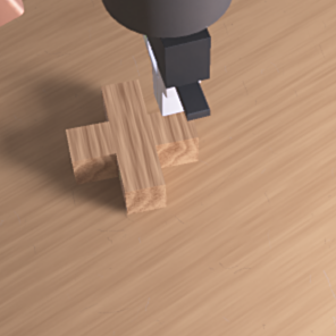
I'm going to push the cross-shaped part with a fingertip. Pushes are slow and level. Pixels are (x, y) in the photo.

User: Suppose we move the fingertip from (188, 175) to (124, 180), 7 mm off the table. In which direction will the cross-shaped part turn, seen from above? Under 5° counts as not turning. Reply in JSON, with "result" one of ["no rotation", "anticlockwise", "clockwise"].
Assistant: {"result": "clockwise"}
